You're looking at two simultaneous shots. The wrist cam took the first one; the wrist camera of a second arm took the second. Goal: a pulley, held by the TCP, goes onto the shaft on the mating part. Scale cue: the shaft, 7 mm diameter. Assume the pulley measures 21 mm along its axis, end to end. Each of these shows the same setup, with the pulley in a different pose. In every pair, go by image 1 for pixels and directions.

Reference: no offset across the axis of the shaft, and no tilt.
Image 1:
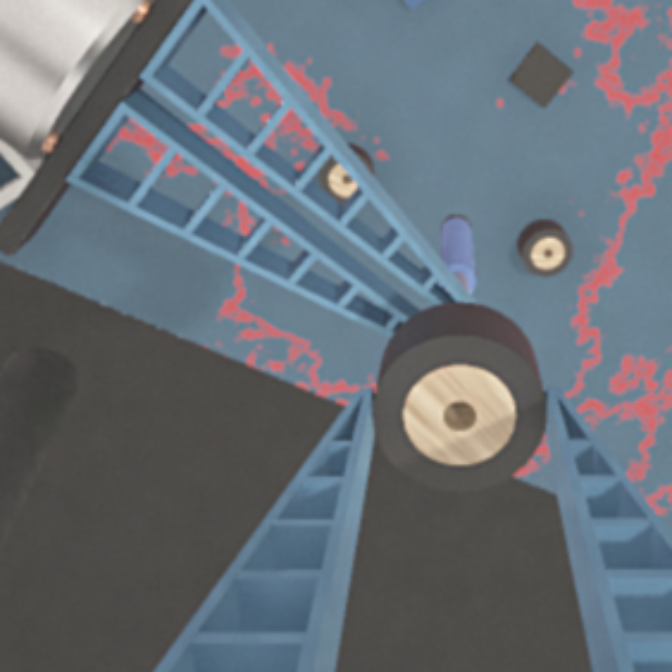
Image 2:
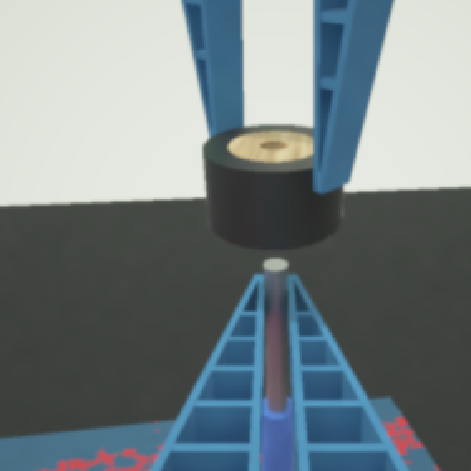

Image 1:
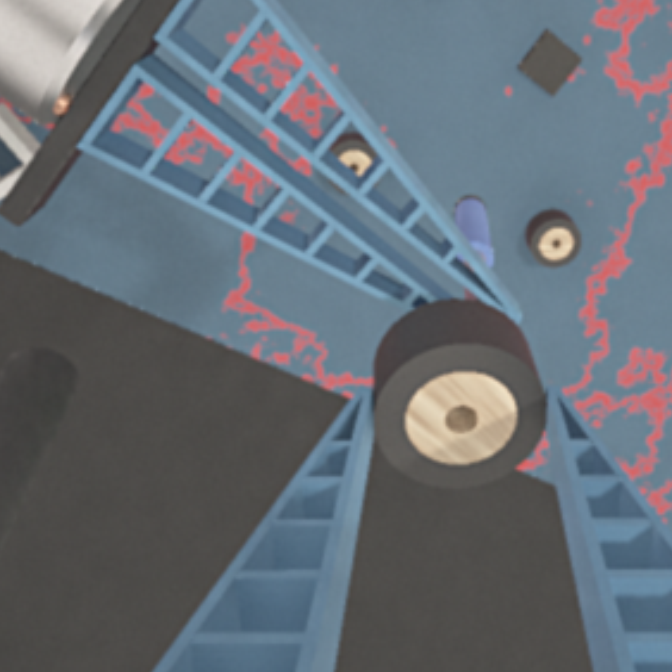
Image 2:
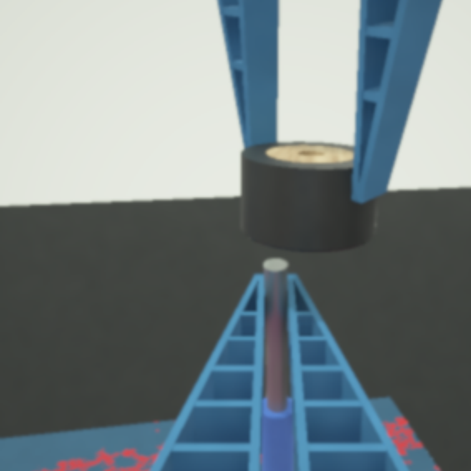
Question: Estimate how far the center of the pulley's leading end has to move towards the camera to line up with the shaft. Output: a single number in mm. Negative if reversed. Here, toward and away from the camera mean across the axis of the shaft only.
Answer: 5.6

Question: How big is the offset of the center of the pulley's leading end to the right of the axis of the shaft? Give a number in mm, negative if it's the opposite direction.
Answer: -6.9
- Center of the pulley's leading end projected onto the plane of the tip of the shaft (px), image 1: (452,348)

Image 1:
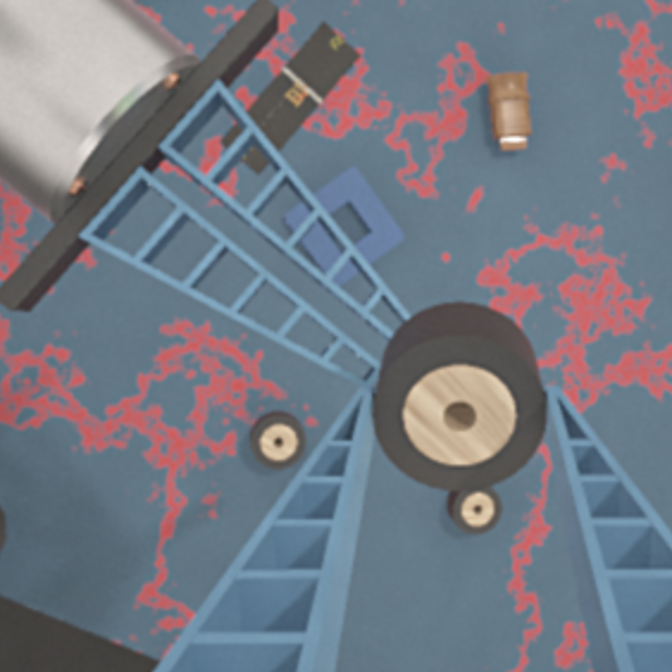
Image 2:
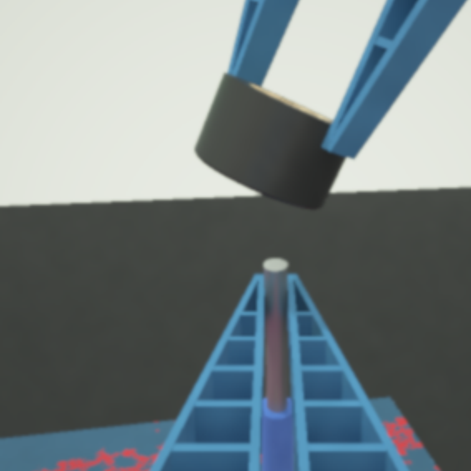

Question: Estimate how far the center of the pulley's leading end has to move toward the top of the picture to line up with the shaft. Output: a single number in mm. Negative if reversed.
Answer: -3.9

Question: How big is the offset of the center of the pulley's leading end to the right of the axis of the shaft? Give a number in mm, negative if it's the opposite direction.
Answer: 1.7
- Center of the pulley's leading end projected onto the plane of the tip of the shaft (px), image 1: (445,377)

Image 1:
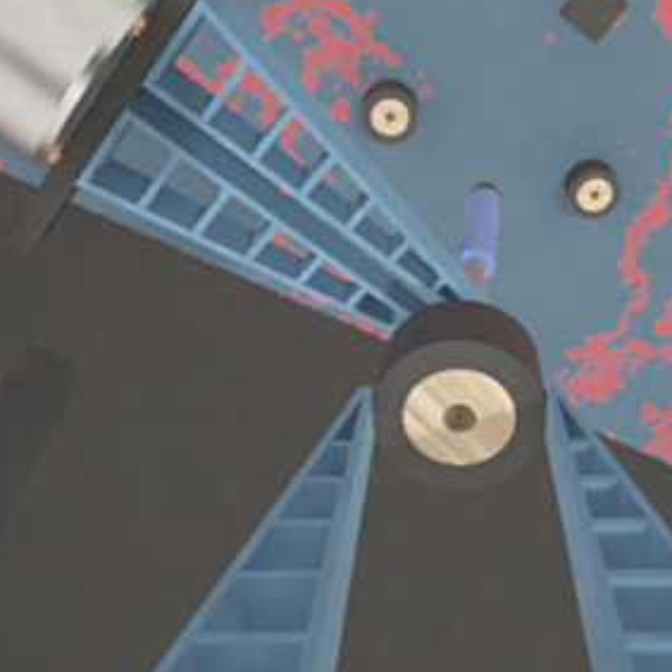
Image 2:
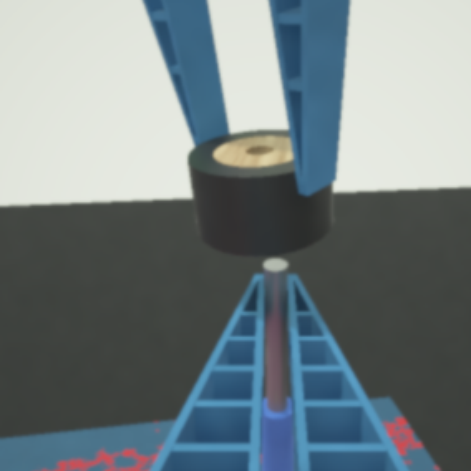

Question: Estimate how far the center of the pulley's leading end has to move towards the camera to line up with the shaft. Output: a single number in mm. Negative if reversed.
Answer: -3.4

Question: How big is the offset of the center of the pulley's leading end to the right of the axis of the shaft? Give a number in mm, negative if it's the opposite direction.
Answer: -0.4
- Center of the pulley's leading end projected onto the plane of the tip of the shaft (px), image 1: (464,341)

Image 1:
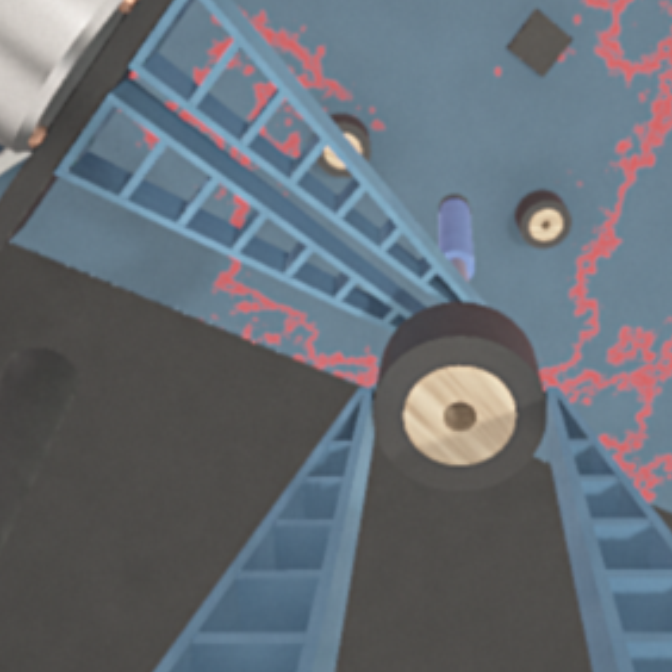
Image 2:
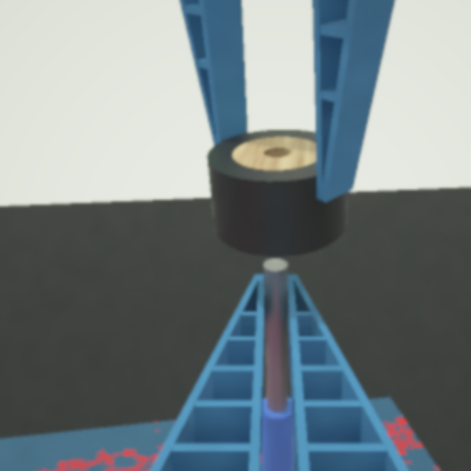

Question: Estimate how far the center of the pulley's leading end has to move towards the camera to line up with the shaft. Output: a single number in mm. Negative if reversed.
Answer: 1.9
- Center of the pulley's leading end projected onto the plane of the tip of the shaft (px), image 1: (458,351)

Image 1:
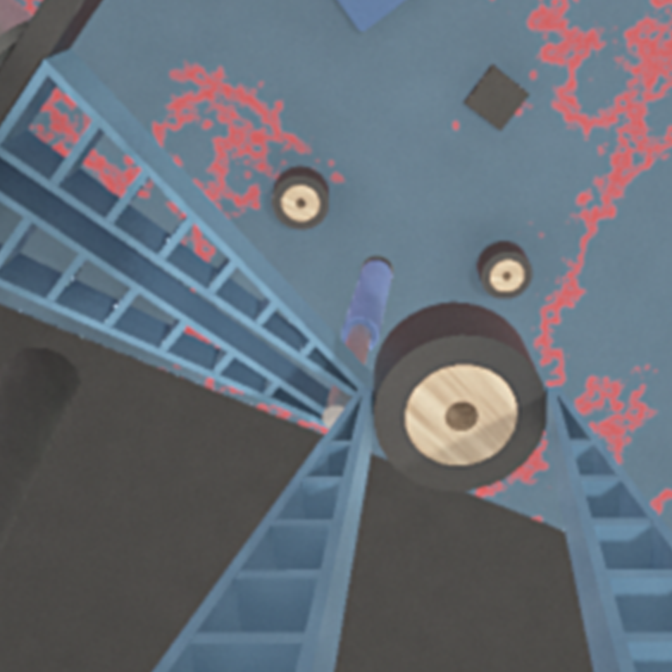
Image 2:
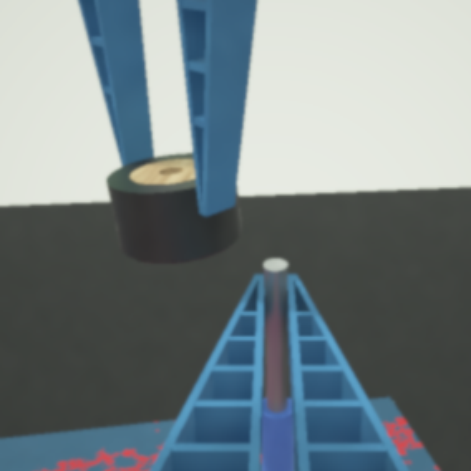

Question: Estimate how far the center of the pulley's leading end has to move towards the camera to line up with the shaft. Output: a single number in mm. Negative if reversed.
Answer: -17.0

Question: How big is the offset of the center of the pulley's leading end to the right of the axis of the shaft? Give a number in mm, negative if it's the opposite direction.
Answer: 25.4
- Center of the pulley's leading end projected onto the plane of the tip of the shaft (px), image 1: (452,370)
